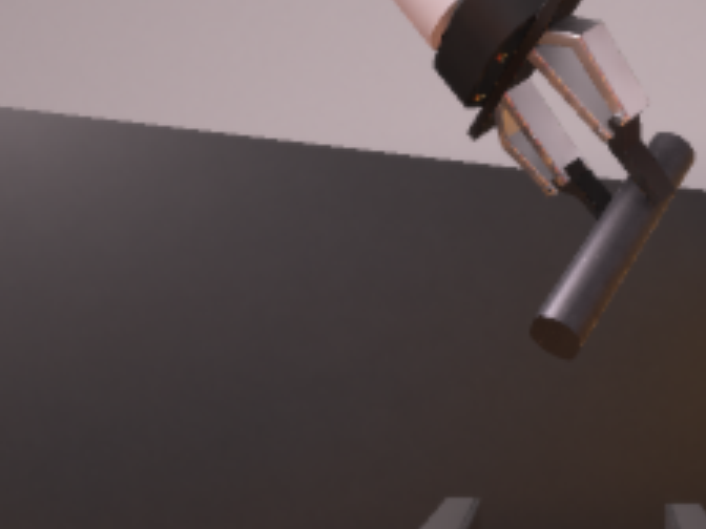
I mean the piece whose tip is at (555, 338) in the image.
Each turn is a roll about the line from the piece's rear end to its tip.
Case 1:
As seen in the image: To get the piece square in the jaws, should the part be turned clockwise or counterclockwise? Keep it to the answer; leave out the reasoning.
clockwise
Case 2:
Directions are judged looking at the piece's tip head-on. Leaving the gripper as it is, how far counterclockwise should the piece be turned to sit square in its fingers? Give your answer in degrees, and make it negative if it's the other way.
-14
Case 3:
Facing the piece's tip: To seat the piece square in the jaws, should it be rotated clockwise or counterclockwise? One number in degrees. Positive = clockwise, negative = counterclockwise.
14
